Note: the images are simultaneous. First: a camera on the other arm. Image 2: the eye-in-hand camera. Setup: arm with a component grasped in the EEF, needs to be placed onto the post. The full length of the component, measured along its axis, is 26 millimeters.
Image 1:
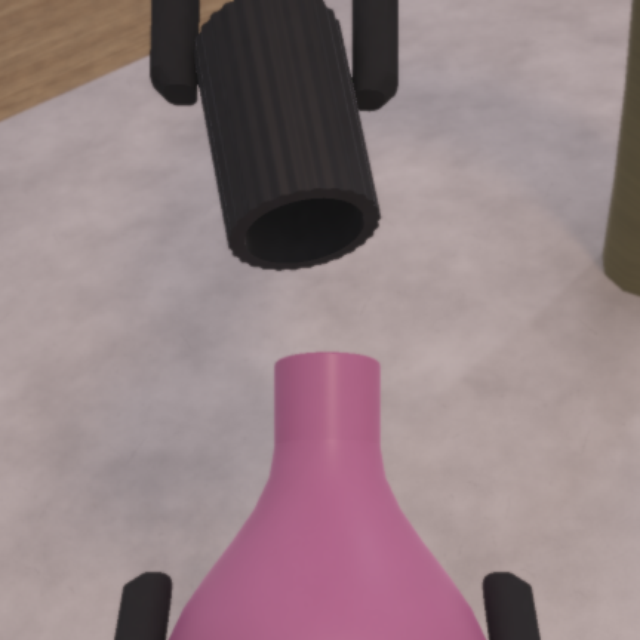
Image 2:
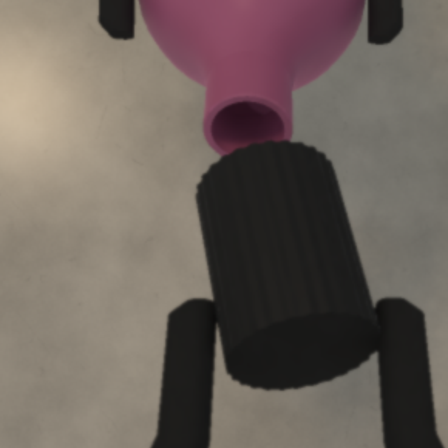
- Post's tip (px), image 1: [327, 363]
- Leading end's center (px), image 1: [304, 232]
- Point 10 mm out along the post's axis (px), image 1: [327, 285]
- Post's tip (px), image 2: [247, 130]
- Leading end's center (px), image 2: [265, 188]
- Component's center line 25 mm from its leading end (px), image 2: [302, 347]
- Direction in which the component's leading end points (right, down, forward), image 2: [-0.20, -0.83, 0.52]
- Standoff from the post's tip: 15.7 mm
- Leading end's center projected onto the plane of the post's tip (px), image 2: [266, 114]
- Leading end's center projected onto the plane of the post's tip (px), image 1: [304, 358]

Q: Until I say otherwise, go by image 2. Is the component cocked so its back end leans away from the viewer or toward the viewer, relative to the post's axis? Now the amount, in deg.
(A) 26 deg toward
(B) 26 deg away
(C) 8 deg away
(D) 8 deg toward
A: C

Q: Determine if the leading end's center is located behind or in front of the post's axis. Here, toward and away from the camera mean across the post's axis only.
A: In front

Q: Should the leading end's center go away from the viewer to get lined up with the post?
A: Yes

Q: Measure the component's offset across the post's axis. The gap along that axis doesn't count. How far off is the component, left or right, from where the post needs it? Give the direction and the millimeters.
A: 2.8 mm right

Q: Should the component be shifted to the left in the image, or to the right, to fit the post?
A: It should be shifted to the left.

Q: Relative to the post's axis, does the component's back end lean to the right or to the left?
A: Right

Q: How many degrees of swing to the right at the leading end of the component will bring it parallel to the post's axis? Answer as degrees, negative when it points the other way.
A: 11
